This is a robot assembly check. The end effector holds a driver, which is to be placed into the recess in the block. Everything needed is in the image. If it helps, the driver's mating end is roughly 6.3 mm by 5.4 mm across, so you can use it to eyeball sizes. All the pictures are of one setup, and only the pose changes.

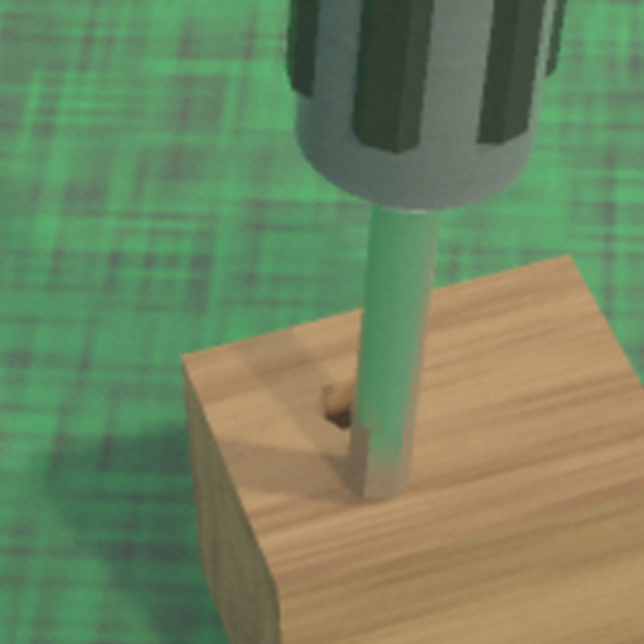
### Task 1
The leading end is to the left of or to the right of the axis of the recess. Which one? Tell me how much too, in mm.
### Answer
right, 3 mm
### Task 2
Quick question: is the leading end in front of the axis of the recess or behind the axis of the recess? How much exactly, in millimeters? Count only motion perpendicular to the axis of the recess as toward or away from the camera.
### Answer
in front, 11 mm
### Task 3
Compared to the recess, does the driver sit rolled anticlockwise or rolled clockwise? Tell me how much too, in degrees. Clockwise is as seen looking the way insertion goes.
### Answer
clockwise, 15 degrees
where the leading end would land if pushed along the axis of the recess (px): [377, 484]
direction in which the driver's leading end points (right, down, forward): [-0.03, 0.73, 0.69]

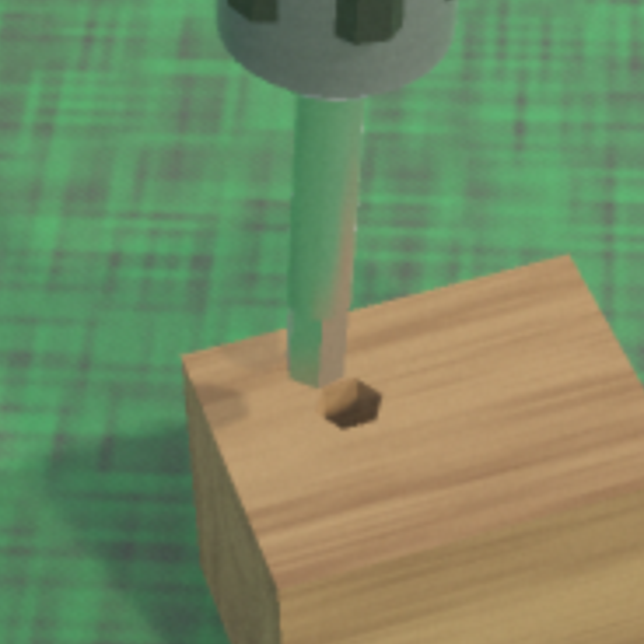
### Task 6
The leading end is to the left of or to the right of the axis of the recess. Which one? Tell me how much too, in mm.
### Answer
left, 3 mm
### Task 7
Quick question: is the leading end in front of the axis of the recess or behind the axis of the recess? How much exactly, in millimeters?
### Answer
in front, 2 mm
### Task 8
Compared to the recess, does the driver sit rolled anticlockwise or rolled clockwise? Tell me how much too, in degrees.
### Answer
anticlockwise, 18 degrees
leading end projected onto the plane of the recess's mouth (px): [317, 418]
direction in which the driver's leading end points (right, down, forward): [-0.01, 0.70, 0.71]

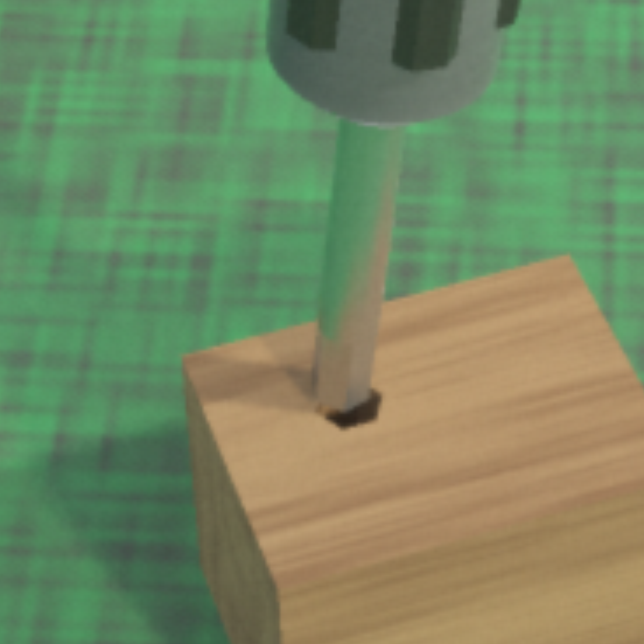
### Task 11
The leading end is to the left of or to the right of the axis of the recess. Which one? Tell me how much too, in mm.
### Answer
left, 1 mm
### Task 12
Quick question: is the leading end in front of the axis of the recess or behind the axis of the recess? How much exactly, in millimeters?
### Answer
behind, 1 mm
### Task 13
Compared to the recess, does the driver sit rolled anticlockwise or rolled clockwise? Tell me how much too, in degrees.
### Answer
anticlockwise, 20 degrees
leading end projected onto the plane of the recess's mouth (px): [339, 394]
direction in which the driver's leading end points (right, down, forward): [-0.05, 0.71, 0.70]

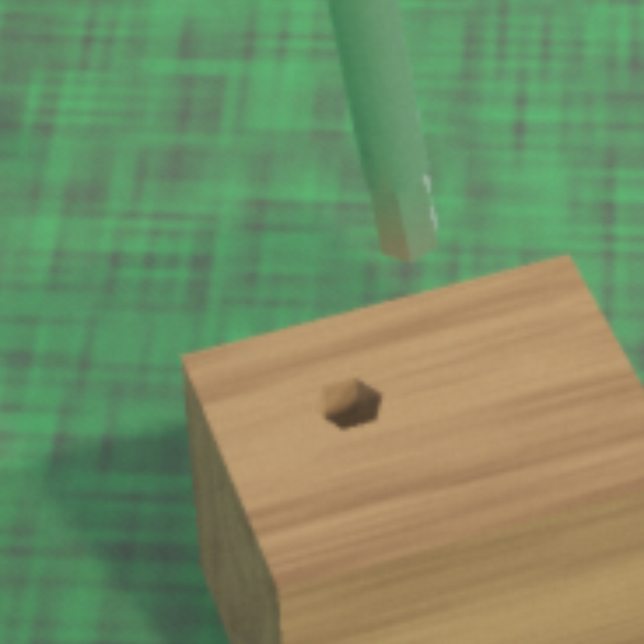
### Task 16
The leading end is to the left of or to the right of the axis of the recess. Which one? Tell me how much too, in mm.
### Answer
right, 6 mm
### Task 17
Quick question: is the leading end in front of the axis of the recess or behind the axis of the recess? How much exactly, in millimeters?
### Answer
behind, 2 mm
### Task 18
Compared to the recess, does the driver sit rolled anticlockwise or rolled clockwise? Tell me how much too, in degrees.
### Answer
anticlockwise, 13 degrees
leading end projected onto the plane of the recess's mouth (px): [411, 385]
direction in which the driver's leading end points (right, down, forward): [0.19, 0.67, 0.72]

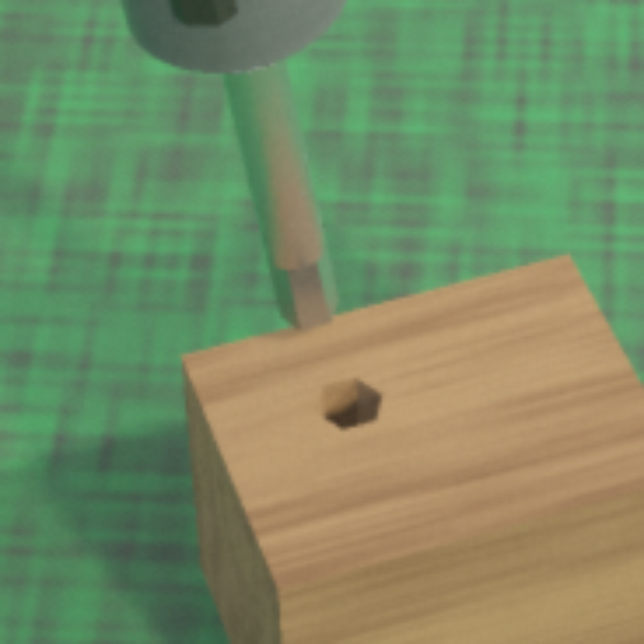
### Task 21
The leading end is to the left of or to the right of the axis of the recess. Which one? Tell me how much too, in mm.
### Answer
left, 4 mm
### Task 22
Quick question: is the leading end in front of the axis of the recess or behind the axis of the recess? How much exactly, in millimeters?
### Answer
behind, 12 mm
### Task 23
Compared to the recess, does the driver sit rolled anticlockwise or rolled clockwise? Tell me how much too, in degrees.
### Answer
clockwise, 4 degrees
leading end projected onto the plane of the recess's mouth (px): [310, 320]
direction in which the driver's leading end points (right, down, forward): [0.18, 0.66, 0.73]

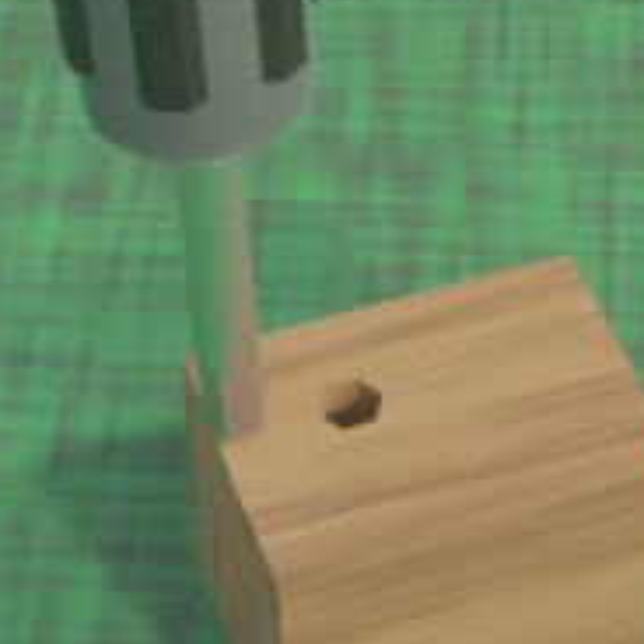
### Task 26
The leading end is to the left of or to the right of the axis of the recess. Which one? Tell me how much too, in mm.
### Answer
left, 12 mm
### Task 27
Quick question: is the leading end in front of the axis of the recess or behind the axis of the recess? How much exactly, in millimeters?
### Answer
in front, 2 mm
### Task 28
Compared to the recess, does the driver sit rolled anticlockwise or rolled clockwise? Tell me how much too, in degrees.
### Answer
clockwise, 3 degrees
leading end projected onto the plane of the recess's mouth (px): [235, 426]
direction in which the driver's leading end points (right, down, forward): [0.09, 0.70, 0.71]
